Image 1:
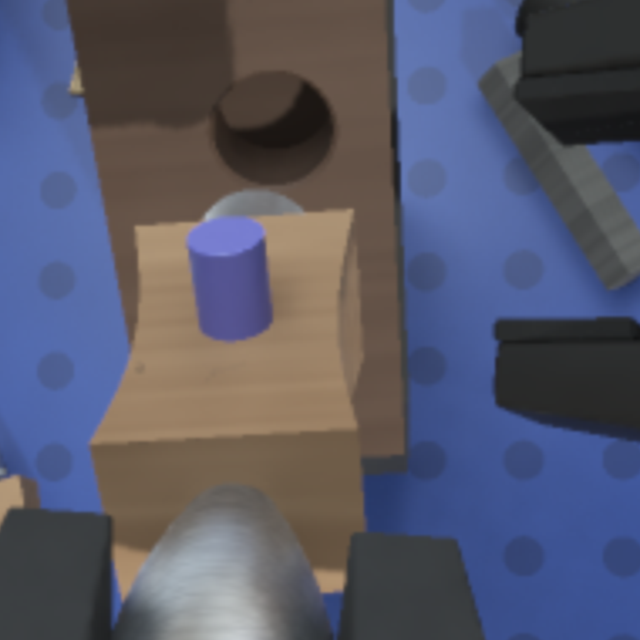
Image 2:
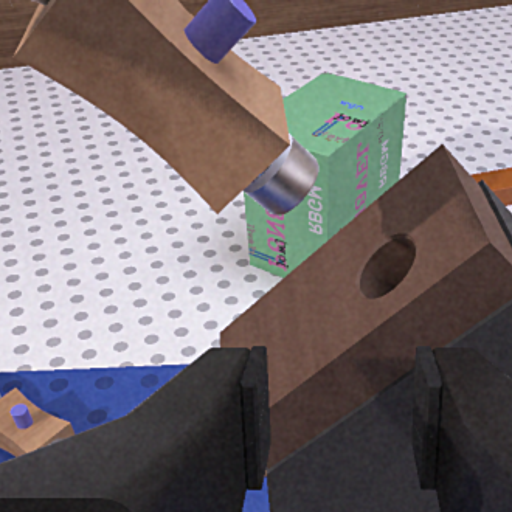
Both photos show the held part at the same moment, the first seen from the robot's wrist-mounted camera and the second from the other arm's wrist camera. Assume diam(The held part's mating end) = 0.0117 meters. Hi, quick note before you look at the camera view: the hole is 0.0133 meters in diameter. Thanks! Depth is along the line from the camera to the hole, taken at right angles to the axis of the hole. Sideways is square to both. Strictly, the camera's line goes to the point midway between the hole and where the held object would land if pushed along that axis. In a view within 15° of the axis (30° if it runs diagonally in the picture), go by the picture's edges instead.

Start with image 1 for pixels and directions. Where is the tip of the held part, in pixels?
(256, 241)
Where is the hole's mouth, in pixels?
(272, 133)
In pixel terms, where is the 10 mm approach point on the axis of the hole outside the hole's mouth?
(269, 174)
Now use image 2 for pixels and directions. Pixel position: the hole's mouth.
(385, 266)
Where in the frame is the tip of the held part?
(294, 187)
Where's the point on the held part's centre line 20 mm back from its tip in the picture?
(200, 104)
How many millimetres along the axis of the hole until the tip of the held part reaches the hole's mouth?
23 mm
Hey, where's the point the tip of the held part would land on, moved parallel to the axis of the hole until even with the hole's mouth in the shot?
(382, 264)
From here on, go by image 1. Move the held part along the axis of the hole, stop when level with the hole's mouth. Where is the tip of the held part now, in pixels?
(266, 136)
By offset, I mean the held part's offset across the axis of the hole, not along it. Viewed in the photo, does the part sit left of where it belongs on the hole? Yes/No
Yes
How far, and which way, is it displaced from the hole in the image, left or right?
1 mm left
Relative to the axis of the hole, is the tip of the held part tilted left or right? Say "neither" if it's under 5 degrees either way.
neither
